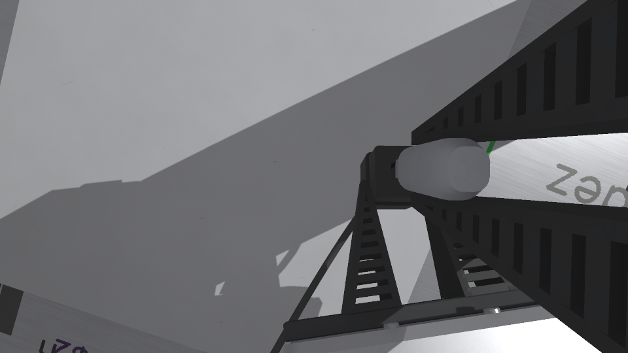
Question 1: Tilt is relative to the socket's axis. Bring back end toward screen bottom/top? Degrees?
Toward screen top, 14°

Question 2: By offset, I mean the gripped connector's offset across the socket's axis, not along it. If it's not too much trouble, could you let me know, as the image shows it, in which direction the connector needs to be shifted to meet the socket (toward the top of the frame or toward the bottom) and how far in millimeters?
Toward the top of the frame, 5 mm

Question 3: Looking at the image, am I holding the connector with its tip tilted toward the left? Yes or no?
No

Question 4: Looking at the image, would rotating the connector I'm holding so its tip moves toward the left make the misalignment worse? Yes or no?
No

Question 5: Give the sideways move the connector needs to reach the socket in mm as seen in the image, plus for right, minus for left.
+5 mm

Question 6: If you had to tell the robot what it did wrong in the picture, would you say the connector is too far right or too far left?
I'd say it's too far left.

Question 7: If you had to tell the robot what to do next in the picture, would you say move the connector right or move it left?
I'd say move it right.
